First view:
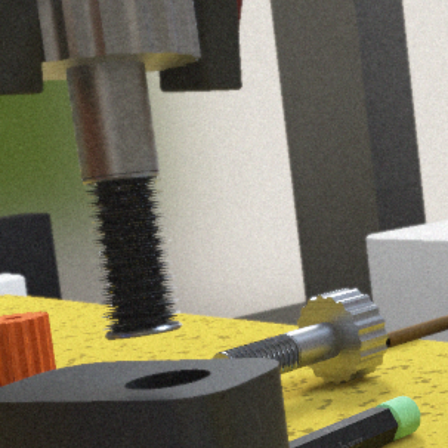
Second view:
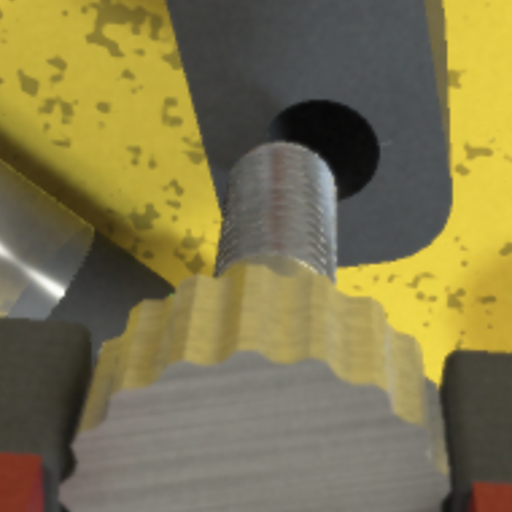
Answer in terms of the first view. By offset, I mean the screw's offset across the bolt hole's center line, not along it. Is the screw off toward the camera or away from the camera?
toward the camera

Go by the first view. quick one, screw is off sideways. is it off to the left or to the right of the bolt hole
to the left

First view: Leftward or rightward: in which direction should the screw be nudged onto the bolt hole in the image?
Rightward

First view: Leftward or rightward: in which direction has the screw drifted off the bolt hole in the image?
Leftward

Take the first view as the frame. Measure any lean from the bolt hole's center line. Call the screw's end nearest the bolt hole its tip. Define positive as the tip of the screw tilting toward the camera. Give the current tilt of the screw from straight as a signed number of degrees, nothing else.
4.9

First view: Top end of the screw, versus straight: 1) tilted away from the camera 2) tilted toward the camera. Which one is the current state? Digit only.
1
